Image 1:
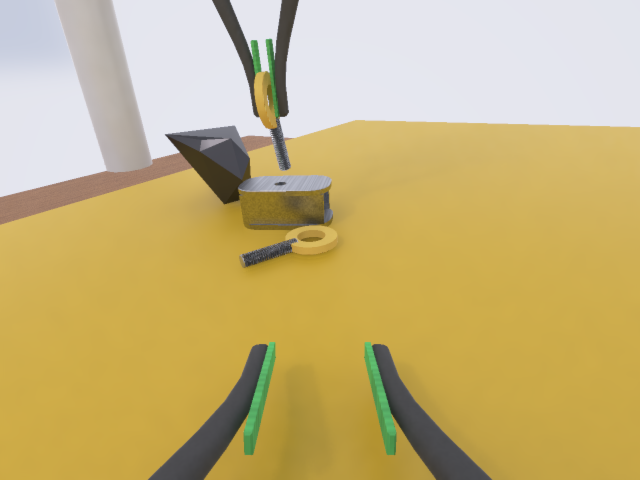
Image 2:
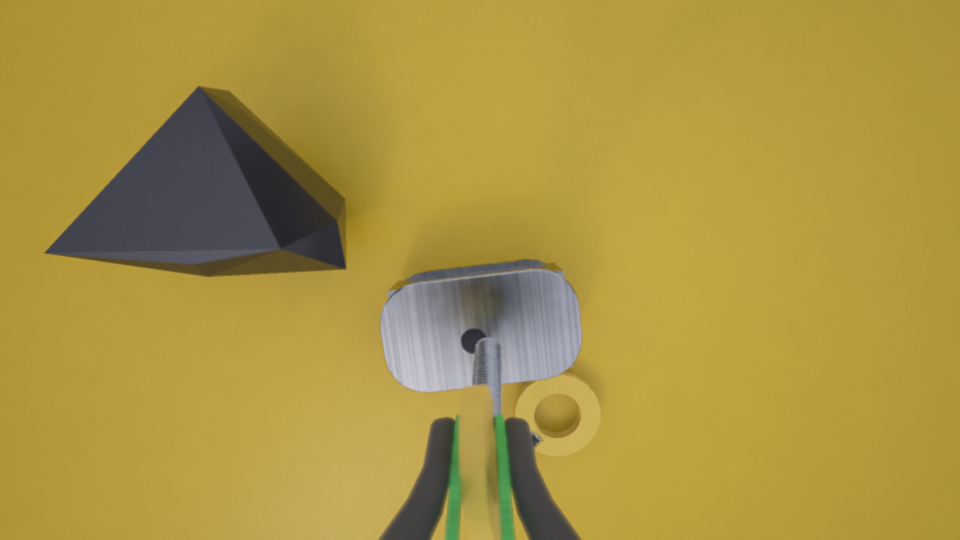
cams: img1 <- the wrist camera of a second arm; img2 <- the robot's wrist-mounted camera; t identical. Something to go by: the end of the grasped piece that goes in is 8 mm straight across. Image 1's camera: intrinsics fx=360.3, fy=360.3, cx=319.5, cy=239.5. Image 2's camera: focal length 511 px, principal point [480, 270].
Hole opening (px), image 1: [280, 183]
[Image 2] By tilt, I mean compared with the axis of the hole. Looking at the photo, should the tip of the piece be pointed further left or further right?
It should be pointed further left.
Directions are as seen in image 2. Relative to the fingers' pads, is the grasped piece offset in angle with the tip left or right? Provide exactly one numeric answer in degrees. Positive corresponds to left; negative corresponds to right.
-3
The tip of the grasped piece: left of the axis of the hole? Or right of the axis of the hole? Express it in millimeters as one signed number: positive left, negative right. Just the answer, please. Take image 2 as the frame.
-4
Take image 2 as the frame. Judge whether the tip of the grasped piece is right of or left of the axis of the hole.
Right
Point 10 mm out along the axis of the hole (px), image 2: [473, 350]
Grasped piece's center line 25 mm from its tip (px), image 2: [485, 402]
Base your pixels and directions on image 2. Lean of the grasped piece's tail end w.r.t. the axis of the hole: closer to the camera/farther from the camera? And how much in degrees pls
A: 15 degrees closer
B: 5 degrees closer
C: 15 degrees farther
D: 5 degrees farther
C
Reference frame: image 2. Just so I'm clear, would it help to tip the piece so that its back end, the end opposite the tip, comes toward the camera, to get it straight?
Yes
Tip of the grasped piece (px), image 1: [285, 168]
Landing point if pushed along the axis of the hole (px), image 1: [286, 183]
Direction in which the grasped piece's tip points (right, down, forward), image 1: [0.17, 0.76, 0.63]
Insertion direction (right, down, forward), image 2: [0.00, -0.14, 0.99]
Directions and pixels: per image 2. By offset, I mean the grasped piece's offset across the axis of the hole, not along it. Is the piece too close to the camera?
Yes.
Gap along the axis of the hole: 11 mm
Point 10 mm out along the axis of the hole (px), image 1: [278, 169]
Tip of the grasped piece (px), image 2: [488, 348]
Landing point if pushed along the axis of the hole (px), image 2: [487, 338]
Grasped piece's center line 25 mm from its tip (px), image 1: [276, 132]
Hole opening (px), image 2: [474, 341]
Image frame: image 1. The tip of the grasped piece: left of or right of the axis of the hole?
Right
